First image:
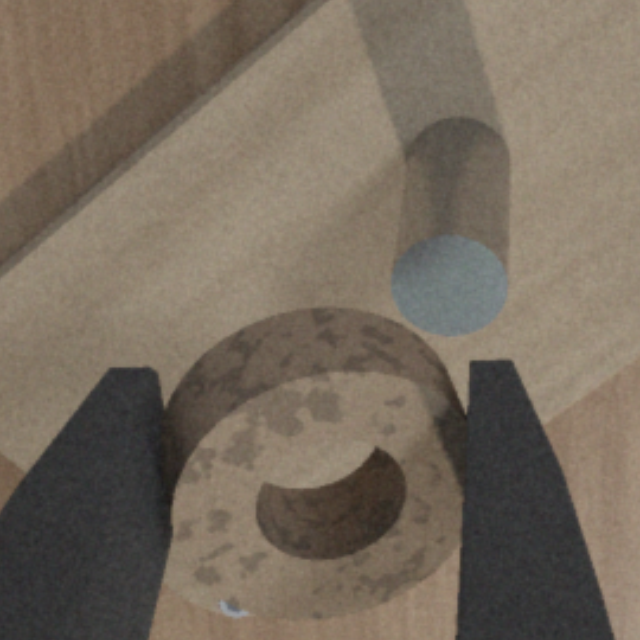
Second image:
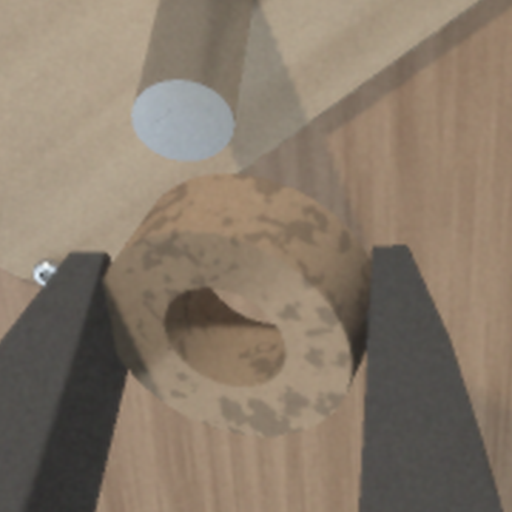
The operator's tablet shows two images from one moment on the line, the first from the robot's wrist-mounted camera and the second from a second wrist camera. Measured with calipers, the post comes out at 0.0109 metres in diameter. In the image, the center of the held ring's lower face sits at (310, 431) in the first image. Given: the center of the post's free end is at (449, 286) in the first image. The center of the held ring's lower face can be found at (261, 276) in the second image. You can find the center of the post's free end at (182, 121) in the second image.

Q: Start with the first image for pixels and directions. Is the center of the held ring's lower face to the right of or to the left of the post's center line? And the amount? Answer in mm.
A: 10.1 mm left
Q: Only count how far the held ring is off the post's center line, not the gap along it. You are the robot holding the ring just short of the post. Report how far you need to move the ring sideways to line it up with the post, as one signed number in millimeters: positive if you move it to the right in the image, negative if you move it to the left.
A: +10.1 mm
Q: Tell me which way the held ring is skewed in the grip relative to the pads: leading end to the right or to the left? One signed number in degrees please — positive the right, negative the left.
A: -16
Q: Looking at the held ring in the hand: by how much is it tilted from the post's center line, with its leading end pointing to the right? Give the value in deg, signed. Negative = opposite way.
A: -16
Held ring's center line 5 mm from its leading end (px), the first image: (321, 468)
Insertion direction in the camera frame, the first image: [-0.03, -0.51, 0.86]
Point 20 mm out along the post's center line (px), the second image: (158, 245)
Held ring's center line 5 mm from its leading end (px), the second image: (241, 309)
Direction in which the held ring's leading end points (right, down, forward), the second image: [0.24, -0.58, 0.78]
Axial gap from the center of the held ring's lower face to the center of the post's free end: 24.1 mm
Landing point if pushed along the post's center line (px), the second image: (279, 124)
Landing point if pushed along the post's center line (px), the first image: (338, 283)
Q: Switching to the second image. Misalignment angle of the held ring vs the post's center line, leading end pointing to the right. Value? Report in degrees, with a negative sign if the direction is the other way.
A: 16
